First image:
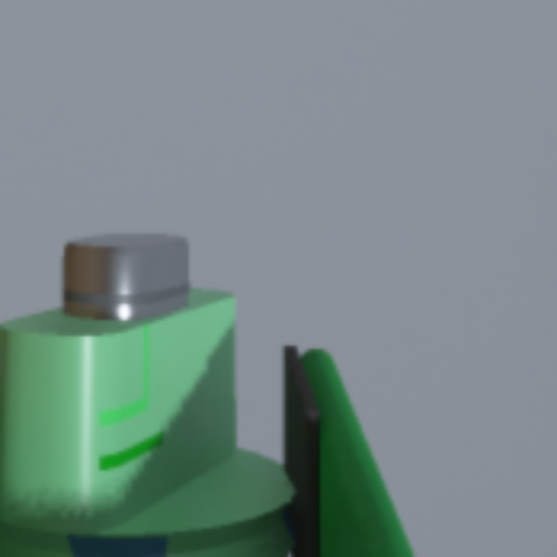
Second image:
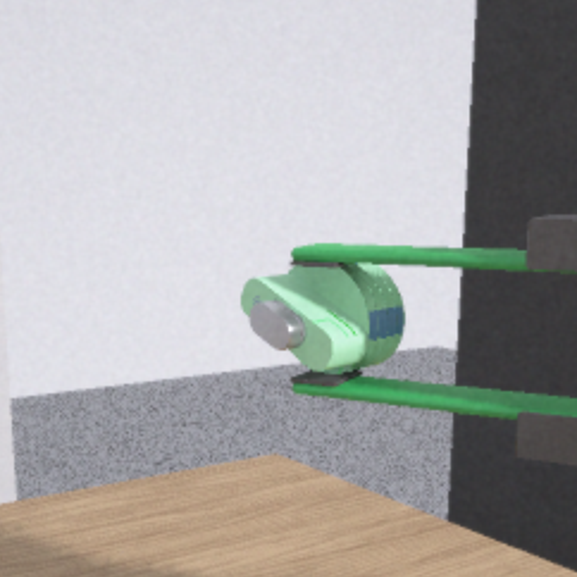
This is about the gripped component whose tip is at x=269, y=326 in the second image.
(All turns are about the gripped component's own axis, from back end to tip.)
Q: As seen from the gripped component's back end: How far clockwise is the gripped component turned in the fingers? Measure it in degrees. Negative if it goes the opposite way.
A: -26

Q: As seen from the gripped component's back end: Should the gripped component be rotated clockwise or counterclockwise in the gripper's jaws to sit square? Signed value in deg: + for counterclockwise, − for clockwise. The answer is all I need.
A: -26

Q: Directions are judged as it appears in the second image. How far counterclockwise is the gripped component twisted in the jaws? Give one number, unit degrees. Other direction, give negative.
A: -26
